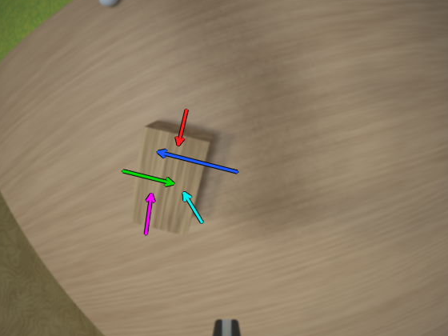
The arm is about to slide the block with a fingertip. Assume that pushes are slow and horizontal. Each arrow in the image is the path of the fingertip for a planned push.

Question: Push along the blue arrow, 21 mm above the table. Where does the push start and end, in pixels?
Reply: From [236, 171] to [158, 152]

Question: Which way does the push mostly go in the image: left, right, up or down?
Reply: left

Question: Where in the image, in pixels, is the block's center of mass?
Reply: [170, 177]

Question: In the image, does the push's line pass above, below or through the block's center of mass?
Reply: Above it

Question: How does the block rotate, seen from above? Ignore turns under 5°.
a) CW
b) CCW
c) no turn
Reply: b
